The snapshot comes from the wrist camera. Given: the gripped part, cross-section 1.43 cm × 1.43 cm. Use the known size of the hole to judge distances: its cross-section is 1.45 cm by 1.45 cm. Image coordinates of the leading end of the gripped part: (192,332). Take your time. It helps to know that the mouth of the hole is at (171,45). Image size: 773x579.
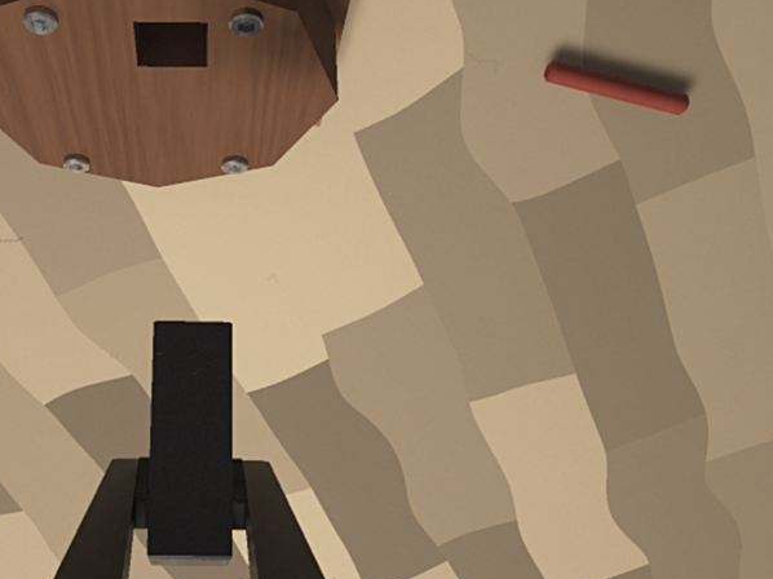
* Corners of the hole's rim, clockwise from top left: (132,21), (207,22), (207,67), (137,66)
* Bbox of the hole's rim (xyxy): [132, 21, 207, 67]
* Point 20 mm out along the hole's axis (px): (169,132)
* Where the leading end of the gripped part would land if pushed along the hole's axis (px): (196,64)

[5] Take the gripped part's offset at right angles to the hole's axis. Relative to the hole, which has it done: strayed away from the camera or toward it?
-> away
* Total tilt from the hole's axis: 0°
